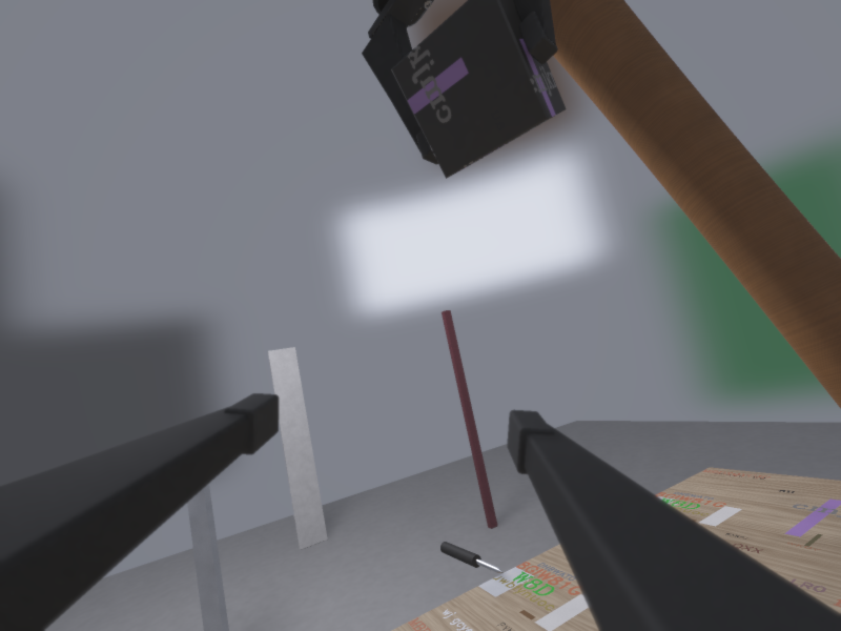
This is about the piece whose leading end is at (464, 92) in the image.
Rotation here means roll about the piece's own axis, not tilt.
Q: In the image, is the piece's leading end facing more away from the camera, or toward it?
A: Toward
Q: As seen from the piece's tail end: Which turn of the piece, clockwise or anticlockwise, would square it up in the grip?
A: Clockwise
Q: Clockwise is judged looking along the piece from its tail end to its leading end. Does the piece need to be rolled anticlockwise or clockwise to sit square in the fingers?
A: Clockwise
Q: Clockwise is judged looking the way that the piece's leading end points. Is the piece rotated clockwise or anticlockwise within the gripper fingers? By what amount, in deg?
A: Anticlockwise, 10°
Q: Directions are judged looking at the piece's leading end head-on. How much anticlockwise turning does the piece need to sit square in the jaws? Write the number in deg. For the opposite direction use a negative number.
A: 10
